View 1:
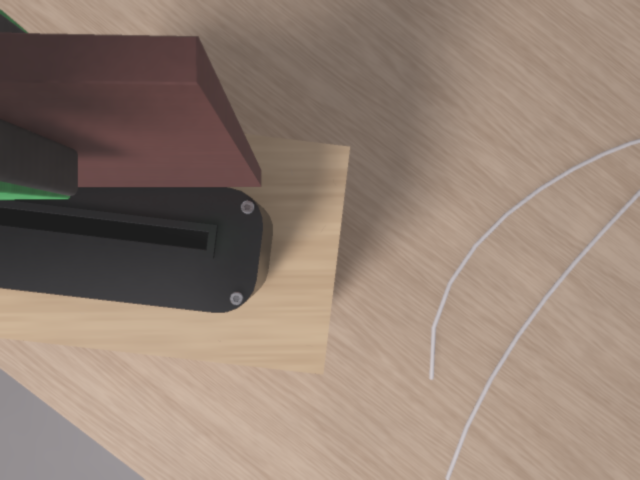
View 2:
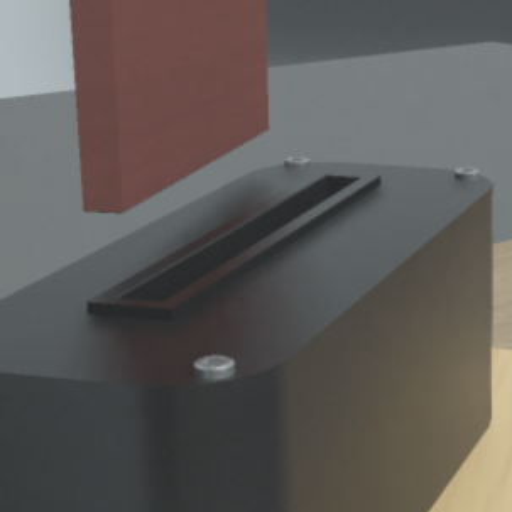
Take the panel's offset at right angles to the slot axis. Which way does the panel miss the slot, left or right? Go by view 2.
left

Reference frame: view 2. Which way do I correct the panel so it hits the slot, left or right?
right

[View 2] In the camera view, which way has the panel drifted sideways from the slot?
To the left

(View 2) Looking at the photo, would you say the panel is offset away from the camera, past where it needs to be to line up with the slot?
Yes
